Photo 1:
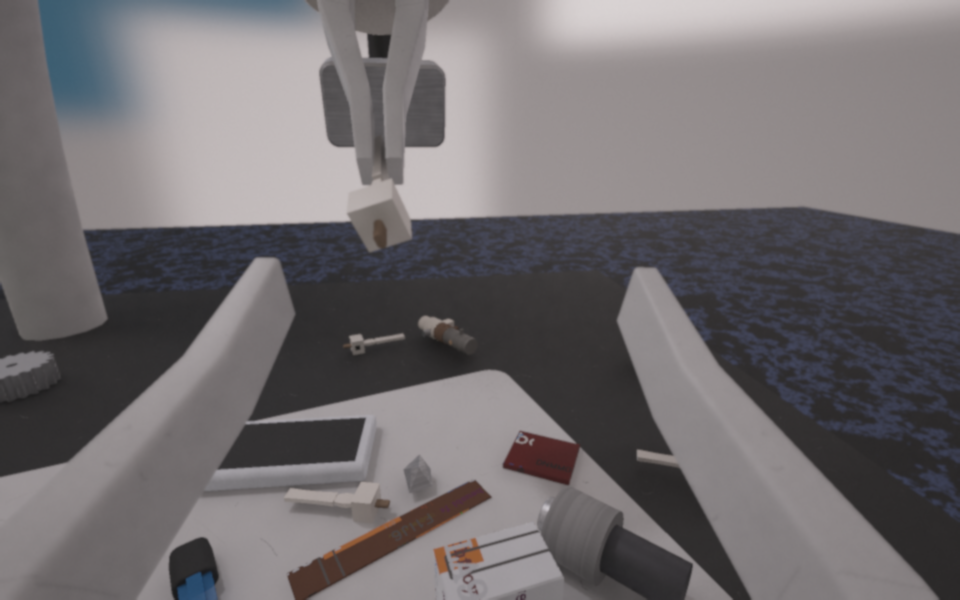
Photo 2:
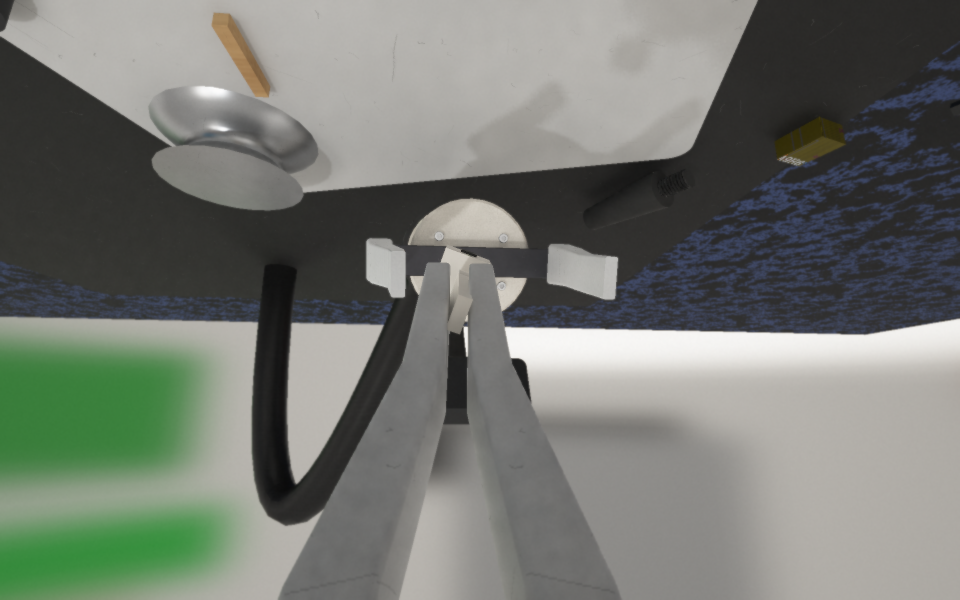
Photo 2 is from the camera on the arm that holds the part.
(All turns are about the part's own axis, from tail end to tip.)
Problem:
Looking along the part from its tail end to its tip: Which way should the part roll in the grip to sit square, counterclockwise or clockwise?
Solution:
Counterclockwise
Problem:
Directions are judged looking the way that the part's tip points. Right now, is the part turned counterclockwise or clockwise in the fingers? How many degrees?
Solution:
Clockwise, 19°
